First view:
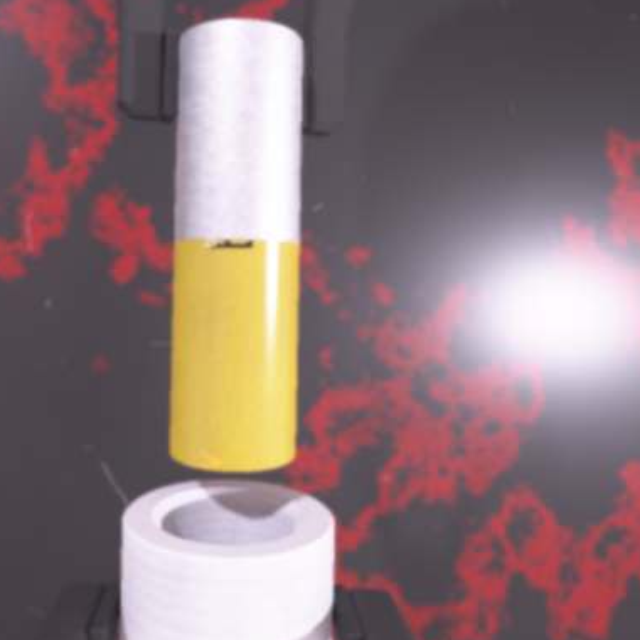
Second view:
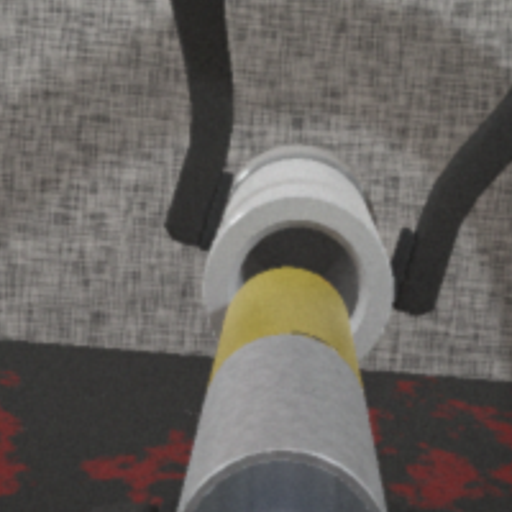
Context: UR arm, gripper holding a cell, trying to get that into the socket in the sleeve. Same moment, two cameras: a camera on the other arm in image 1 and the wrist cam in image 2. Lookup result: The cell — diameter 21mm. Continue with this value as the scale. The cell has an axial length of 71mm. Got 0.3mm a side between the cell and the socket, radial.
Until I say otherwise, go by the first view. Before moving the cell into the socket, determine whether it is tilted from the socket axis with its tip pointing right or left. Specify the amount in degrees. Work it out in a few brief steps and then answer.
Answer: Tip at [232, 454]
50 mm back along its center line: [238, 159]
If it were straight, that would be at [238, 159]
The difference has a component of 0.0 px right
At about 5.86 px/mm, that's 0.0 / 5.86 = 0.0 mm
Its tail end leans asin(0.0 / 50) = 0° that way
=> 0°

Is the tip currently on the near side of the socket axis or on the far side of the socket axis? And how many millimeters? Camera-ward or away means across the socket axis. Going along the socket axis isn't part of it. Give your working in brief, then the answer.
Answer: The first view: tip at [232, 454], socket at [228, 512]
The second view: tip at [287, 330], socket at [297, 290]
Let g be the gap along the axis, d the offset away from the first view's camera, and s the offset to the right in the first view
s ≈ 0.4 mm
In the first view it looks 9.2 mm out along the axis: 0.94 g + 0.35 d = 9.2
In the second view it looks 6.4 mm out along the axis: 0.26 g + 0.92 d - 0.3 s = 6.4
Solving: g = 8.0 mm, d = 4.8 mm
=> Far side, 4.8 mm

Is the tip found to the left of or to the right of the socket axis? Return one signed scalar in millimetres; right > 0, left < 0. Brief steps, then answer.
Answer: Tip at [232, 454], socket at [228, 512]
Gap along the axis ≈ 8.1 mm
Pushed straight in, it lands at [231, 502]
Its miss has a component of 2.4 px right
Scale that way ≈ 6.06 px/mm
Offset = 2.4 / 6.06 = 0.4 mm
=> +0.4

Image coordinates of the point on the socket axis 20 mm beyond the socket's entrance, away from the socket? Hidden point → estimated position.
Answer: [231, 388]

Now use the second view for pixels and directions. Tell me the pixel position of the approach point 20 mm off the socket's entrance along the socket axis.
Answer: [298, 325]

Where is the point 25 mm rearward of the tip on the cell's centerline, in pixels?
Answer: [285, 385]

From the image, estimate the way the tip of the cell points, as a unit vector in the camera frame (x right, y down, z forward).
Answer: [-0.01, 0.02, 1.00]

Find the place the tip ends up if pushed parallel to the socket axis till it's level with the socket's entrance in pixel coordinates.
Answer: [287, 316]
